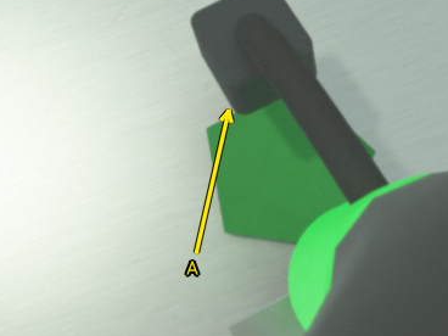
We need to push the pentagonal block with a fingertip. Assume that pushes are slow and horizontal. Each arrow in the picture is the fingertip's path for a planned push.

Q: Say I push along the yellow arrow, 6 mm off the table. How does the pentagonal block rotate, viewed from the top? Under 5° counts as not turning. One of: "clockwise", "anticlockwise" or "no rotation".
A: clockwise
